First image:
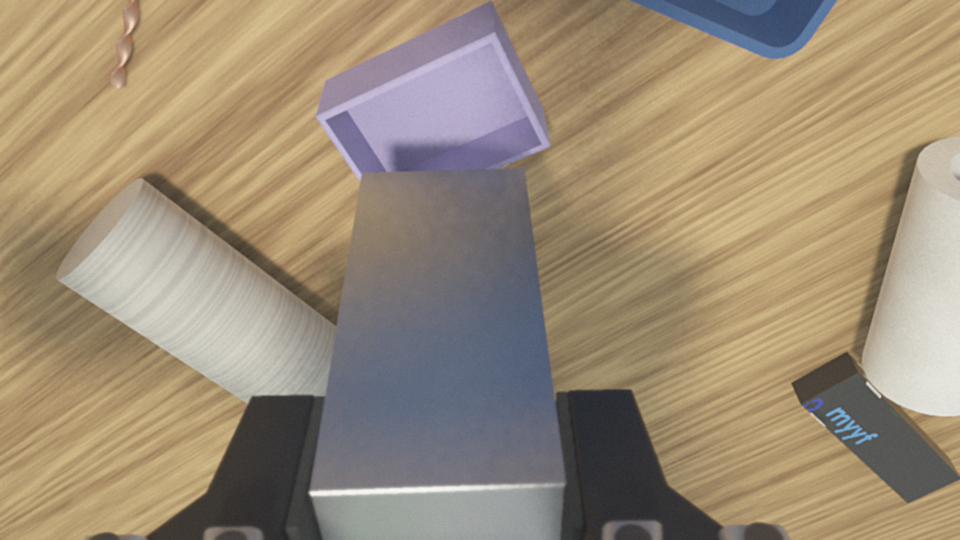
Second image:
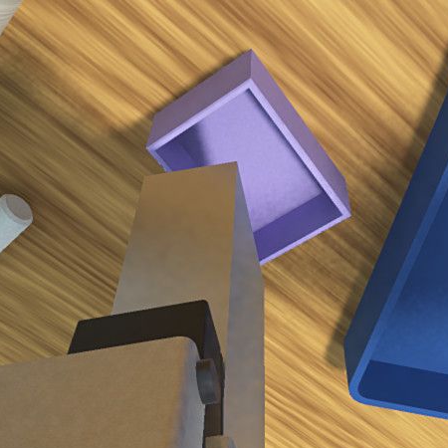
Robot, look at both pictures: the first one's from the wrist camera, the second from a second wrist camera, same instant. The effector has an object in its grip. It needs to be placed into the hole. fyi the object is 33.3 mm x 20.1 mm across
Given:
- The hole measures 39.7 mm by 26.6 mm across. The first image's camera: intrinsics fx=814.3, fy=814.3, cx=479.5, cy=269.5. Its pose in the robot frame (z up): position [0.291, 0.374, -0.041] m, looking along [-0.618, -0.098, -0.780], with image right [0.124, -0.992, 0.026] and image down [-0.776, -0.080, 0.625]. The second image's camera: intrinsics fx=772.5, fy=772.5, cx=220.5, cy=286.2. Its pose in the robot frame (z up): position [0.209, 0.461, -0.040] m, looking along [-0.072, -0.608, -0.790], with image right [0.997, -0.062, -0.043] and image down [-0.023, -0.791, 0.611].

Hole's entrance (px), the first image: (435, 132)
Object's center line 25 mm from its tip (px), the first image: (444, 285)
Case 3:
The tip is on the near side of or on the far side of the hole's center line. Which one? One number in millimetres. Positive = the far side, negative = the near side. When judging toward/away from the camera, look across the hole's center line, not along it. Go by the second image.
4
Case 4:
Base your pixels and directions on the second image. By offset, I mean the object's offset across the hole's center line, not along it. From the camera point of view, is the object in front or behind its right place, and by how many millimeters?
Behind, 4 mm
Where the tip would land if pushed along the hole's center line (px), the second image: (211, 197)
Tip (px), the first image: (445, 210)
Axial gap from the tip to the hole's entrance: 15 mm
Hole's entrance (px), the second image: (251, 183)
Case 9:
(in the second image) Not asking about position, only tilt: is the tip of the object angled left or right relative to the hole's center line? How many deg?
0 degrees
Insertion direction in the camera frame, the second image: [0.04, -0.61, 0.79]
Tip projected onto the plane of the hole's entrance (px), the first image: (446, 171)
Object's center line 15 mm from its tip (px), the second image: (203, 272)
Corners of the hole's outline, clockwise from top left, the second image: (154, 150), (248, 87), (343, 215), (252, 265)
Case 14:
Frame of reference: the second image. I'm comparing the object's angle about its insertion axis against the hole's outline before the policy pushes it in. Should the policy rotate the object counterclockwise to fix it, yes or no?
Yes.
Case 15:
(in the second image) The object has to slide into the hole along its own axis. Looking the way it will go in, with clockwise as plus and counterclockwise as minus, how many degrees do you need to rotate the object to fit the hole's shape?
-24°
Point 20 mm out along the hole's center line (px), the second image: (249, 230)
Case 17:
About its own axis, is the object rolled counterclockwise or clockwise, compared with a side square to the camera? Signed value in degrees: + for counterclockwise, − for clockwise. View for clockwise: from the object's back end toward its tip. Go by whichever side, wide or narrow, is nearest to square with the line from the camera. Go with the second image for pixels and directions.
17
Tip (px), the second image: (207, 232)
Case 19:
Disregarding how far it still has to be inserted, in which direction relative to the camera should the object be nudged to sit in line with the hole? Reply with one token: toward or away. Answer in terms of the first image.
toward
